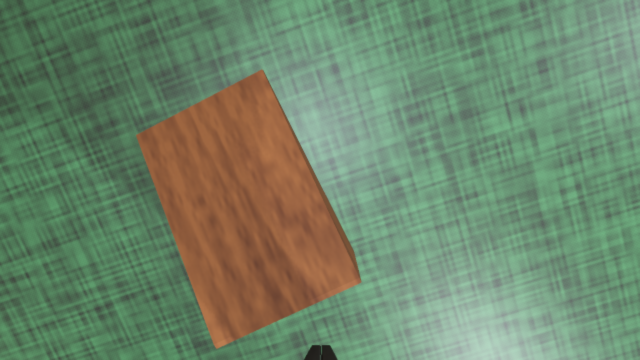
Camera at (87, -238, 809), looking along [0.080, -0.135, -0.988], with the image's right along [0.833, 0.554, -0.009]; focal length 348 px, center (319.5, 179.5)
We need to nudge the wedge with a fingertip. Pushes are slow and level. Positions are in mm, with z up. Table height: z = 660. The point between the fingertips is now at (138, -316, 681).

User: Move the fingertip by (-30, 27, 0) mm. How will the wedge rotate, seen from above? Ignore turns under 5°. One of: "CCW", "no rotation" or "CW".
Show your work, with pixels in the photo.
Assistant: The push goes from (320, 357) to (295, 265).
In the photo, it goes mostly up.
The center of mass is at (257, 225). Projected to the push's height, it's at (252, 233).
The push's line passes right of the center of mass.
Pushing up, right of the center of mass, turns it counterclockwise.
Answer: CCW
